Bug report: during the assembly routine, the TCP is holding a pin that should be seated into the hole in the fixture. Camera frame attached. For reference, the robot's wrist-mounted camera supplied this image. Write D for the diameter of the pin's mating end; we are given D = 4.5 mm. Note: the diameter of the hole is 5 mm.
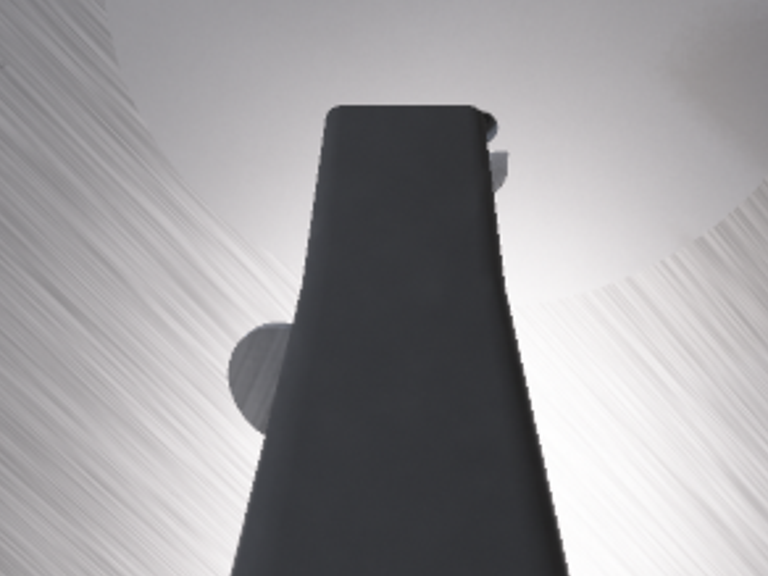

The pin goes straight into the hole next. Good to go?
No. Tilt the pin's rear end 21° right and 12° to the far side, pivoting on its tip. Shift the pin 3 mm left and 4 mm to the far side. Then guide it straight in.
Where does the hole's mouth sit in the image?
(479, 128)
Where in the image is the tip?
(505, 153)
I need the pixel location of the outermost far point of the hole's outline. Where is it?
(482, 144)
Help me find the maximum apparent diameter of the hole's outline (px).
37
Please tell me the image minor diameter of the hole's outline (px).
34
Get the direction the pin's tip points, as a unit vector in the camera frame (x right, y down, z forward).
[0.37, -0.18, 0.91]
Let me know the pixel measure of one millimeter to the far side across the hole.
6.8
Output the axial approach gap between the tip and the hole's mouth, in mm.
16
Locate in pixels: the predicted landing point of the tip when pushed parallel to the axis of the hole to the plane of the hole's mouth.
(493, 97)
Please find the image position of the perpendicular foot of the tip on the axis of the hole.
(490, 186)
